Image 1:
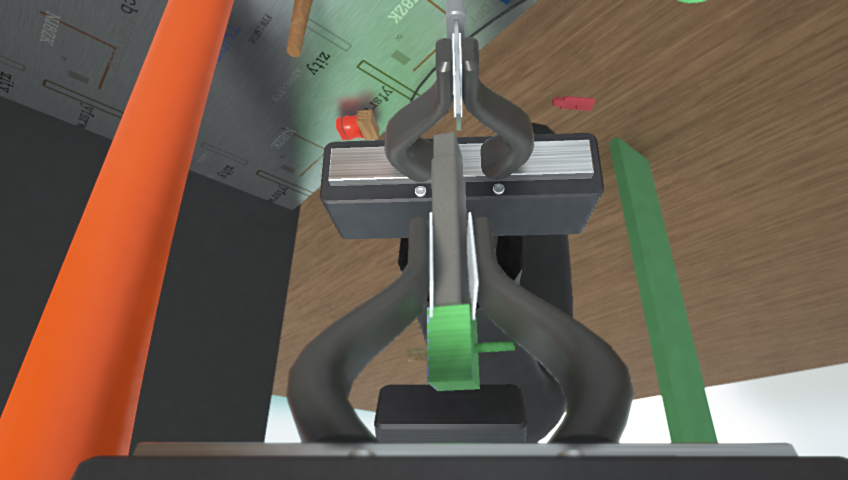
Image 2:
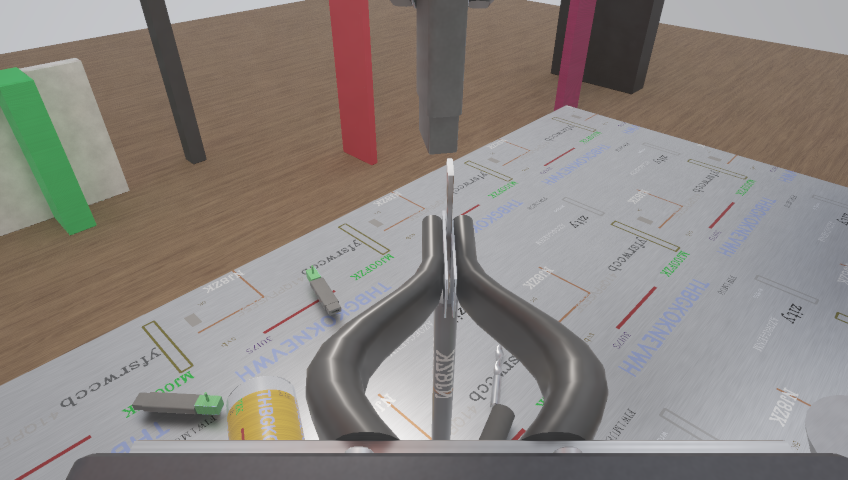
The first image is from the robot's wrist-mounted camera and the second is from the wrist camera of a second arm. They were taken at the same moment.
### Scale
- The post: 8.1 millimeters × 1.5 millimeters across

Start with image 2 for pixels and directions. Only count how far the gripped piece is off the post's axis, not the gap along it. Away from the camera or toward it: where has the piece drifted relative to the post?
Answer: Toward it

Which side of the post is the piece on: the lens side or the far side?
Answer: the lens side

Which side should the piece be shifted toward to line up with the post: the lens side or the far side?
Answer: the far side

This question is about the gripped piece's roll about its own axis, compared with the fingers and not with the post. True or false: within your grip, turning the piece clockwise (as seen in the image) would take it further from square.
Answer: False

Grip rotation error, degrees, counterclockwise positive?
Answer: +14.0°

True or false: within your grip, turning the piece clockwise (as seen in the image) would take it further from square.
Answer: False

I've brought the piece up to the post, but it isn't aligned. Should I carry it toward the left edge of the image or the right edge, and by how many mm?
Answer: The right edge, 3.3 mm

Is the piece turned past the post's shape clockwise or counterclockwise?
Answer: counterclockwise

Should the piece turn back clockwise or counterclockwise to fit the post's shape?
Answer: clockwise

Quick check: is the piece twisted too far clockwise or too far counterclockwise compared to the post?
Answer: counterclockwise
